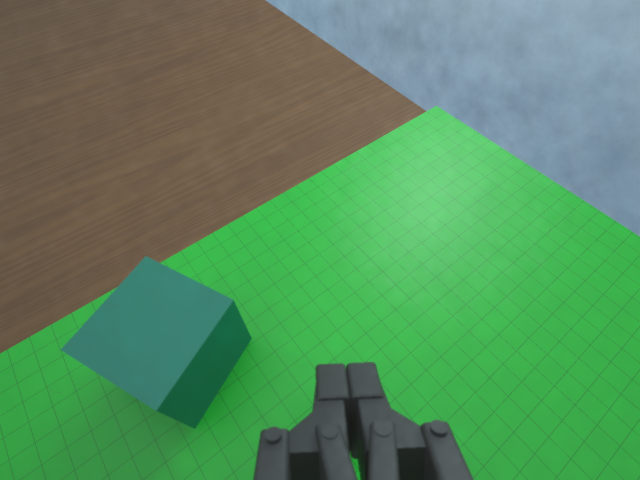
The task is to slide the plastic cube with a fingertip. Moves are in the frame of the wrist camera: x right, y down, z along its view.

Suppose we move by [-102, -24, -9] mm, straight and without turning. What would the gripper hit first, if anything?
The plastic cube

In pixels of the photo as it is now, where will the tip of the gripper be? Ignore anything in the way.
[41, 330]

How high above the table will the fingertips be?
61 mm

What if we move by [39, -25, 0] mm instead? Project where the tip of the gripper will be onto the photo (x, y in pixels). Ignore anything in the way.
[454, 322]

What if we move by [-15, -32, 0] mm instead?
[303, 304]

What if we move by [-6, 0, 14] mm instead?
[328, 378]

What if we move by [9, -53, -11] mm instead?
[376, 246]
